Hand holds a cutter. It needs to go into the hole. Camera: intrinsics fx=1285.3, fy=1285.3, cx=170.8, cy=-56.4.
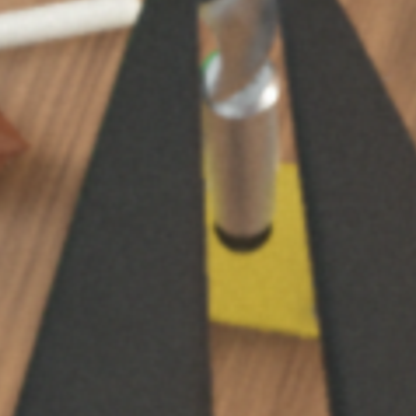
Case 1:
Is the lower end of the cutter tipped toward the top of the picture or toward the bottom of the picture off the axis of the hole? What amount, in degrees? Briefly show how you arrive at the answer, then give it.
Lower end at [243, 206]
50 mm back along its center line: [238, 88]
If it were straight, that would be at [241, 172]
The difference has a component of 85.9 px toward the top of the picture
At about 6.81 px/mm, that's 85.9 / 6.81 = 12.6 mm
Its top leans asin(12.6 / 50) = 15° that way, so its lower end points toward the bottom of the picture
Answer: Down, 15°

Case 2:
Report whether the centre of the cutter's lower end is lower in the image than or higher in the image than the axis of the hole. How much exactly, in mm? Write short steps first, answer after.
Lower end at [243, 206], hole at [243, 223]
Gap along the axis ≈ 35.7 mm
Pushed straight in, it lands at [244, 223]
Its miss has a component of 0.3 px toward the bottom of the picture
Scale that way ≈ 4.9 px/mm
Offset = 0.3 / 4.9 = 0.1 mm
Answer: Lower, 0.1 mm

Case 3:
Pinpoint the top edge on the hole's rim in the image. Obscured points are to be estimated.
[242, 192]

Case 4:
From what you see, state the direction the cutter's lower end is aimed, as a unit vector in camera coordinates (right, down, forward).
[0.06, 0.53, 0.85]

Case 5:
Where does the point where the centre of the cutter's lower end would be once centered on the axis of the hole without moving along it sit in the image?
[242, 206]
